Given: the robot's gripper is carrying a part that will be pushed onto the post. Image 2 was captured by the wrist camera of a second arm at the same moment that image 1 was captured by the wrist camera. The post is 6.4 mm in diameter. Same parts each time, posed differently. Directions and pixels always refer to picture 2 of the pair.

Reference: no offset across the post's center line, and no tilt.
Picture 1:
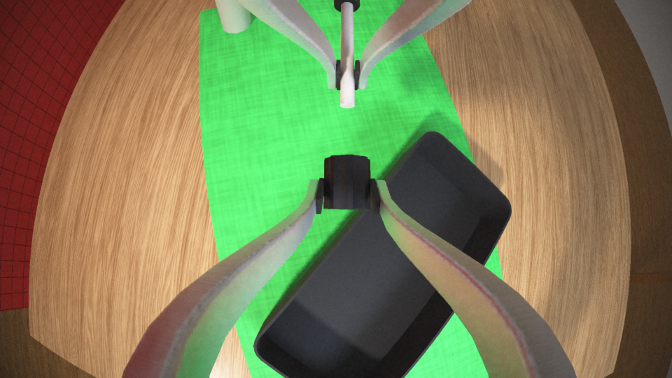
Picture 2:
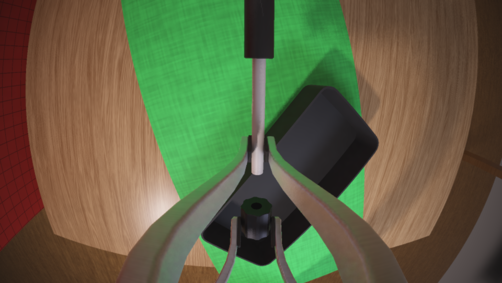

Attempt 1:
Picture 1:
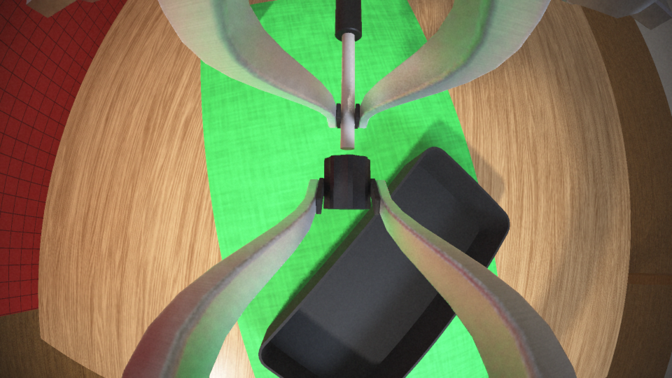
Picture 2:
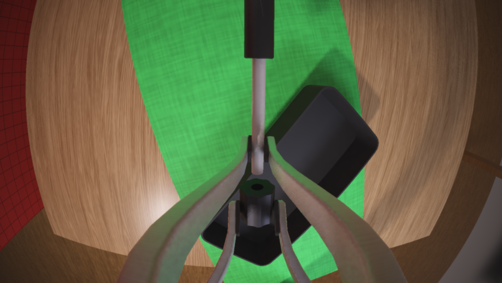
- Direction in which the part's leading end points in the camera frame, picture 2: [-0.01, -0.94, -0.35]
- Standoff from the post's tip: 5.8 mm

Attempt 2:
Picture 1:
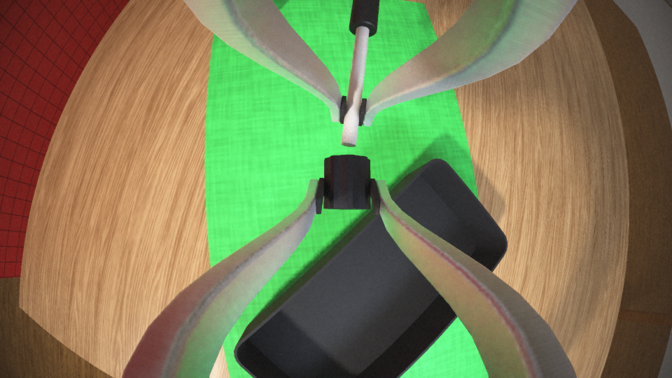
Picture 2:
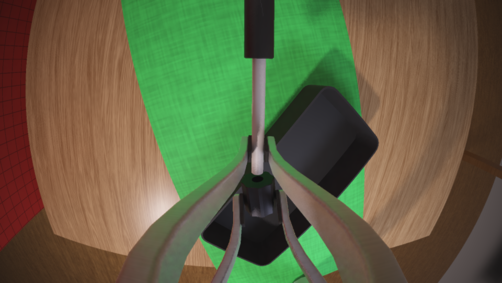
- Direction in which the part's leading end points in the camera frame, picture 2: [-0.12, -0.92, -0.37]
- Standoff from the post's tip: 5.7 mm

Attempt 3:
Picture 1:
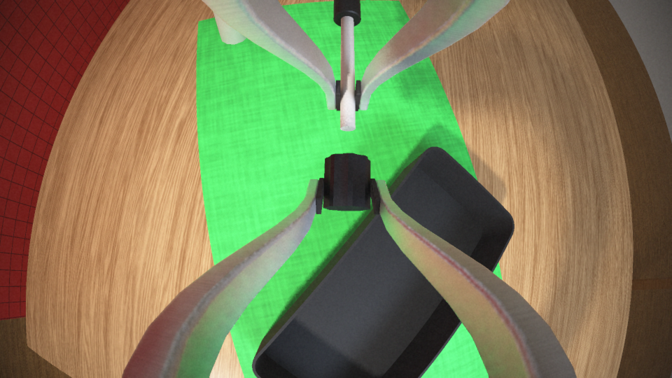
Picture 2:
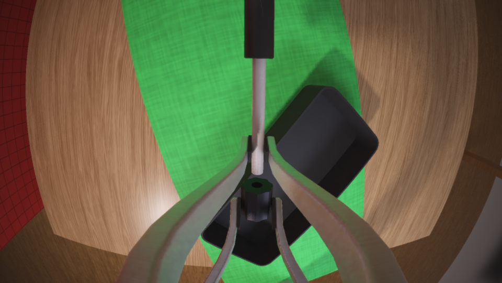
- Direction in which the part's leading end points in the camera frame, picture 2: [0.02, -0.94, -0.33]
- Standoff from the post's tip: 12.0 mm

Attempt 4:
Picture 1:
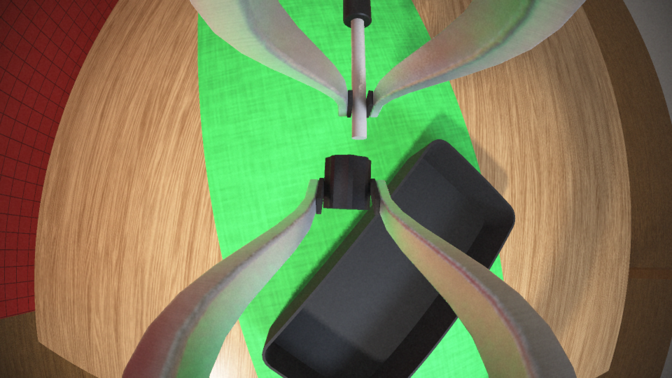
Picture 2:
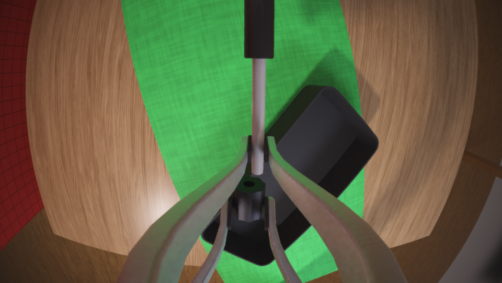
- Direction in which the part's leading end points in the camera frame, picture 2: [0.03, -0.94, -0.34]
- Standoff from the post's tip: 8.8 mm
